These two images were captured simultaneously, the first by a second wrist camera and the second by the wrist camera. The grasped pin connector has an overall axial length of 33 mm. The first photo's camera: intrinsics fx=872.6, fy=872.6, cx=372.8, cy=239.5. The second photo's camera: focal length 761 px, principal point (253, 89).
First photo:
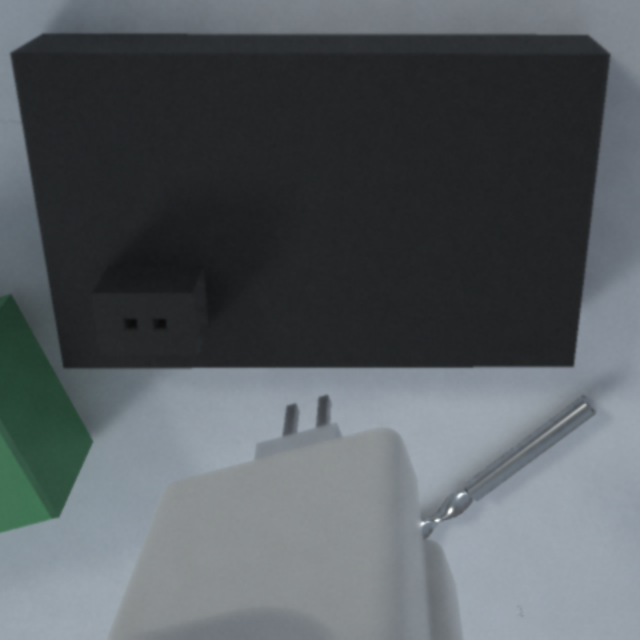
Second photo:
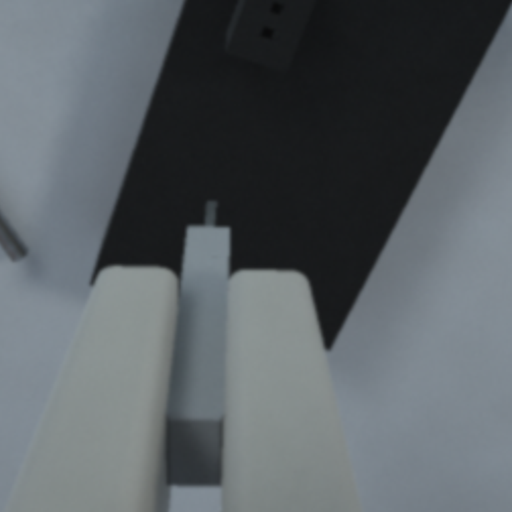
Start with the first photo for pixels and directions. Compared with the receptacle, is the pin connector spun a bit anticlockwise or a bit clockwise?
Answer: anticlockwise
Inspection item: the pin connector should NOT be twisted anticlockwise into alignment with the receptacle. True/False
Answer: True
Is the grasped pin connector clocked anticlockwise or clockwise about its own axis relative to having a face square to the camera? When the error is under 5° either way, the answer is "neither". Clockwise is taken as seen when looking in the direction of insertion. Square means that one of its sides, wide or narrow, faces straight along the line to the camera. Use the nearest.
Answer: Anticlockwise
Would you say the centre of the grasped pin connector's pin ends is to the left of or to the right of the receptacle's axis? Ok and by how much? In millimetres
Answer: Right, 19.7 mm
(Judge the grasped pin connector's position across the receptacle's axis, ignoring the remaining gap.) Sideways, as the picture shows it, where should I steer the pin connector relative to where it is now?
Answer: Further left
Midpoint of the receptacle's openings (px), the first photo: (145, 324)
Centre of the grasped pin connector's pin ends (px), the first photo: (308, 404)
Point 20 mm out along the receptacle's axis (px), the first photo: (99, 426)
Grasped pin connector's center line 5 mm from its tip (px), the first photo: (306, 433)
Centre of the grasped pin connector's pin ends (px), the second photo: (211, 217)
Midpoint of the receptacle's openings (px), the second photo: (272, 21)
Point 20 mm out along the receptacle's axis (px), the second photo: (278, 87)
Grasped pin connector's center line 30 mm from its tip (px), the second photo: (196, 424)
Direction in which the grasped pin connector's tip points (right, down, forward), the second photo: [-0.01, -0.41, 0.91]
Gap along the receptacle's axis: 15.5 mm
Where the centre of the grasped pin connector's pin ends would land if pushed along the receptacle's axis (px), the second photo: (215, 153)
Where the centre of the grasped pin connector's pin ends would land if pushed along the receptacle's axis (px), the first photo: (316, 328)
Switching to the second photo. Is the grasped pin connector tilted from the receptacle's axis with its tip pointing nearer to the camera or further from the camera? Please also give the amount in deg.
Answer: 0°
